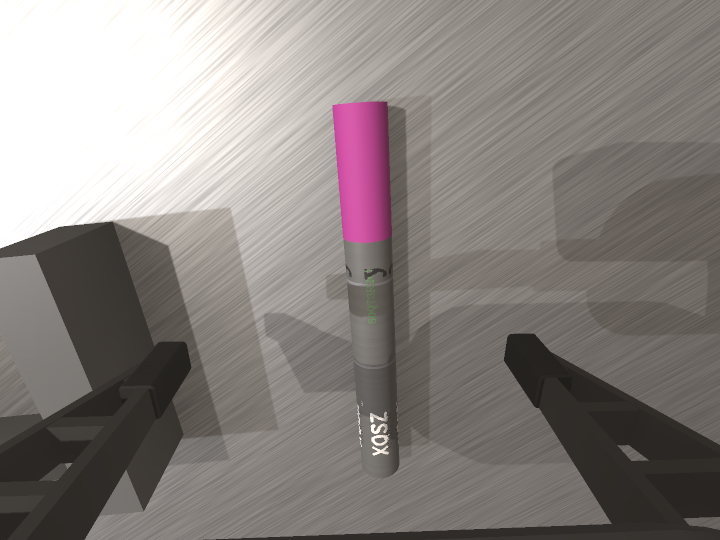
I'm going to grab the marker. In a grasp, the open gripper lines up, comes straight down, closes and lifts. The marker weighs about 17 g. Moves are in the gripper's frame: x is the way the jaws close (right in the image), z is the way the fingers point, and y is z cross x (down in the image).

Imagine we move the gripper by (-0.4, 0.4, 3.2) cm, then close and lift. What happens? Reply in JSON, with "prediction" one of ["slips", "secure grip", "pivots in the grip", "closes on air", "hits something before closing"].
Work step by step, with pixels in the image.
Open fingertips: (213, 314) and (459, 309)
Their height above the table: 0.6 cm
Way in: clear.
The fingers overlap it by 1.0 cm from their tips.
Width at the pads: 1.5 cm
Once gripped, the pads press on it head-on.
Weight: about 17 g
Center of mass: (372, 315), 0.0 cm horizontally from the middle of where it's gripped
The pads can hold that.
Answer: {"prediction": "secure grip"}

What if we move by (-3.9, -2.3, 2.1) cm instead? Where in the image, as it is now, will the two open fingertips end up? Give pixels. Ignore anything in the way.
(73, 253) and (364, 248)

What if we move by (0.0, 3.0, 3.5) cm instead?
(236, 369) and (460, 363)

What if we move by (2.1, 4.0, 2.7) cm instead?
(289, 402) and (518, 395)

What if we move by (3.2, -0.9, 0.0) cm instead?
(303, 323) and (622, 316)

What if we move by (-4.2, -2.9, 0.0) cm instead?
(0, 259) and (358, 253)

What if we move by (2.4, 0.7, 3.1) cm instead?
(293, 321) and (534, 316)
